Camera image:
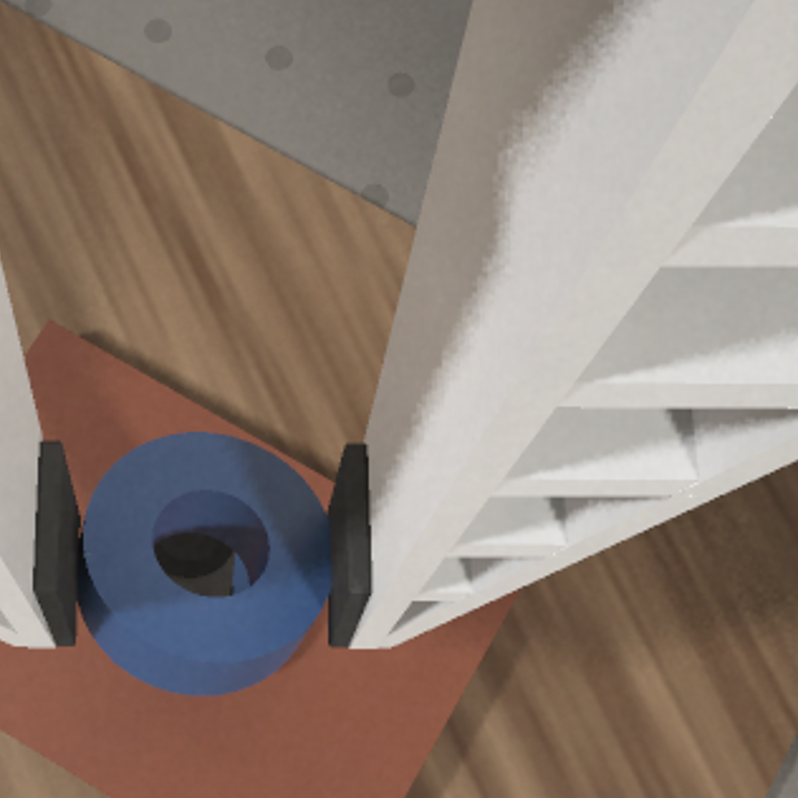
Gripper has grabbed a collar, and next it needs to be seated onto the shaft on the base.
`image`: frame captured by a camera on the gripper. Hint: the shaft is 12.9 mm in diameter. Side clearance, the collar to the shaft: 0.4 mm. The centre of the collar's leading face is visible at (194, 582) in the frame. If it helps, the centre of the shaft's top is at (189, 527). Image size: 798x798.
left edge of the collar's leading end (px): (74, 573)
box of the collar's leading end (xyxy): [74, 477, 311, 696]
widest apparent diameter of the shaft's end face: 67 px
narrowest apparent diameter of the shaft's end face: 65 px
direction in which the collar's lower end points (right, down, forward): [-0.19, 0.43, 0.88]
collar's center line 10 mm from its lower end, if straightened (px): (194, 565)
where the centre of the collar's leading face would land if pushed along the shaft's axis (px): (195, 602)

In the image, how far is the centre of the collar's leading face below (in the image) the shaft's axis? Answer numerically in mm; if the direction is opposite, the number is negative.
+10

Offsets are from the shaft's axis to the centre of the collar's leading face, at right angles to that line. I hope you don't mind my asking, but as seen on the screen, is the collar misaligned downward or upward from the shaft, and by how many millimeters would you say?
Downward, 10 mm

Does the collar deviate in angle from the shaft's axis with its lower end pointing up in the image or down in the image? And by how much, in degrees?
down, 13 degrees

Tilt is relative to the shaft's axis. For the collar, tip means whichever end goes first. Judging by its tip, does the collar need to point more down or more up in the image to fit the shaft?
up

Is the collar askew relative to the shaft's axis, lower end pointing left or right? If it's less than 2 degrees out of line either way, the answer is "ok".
left

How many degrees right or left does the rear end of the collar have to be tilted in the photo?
10° left.
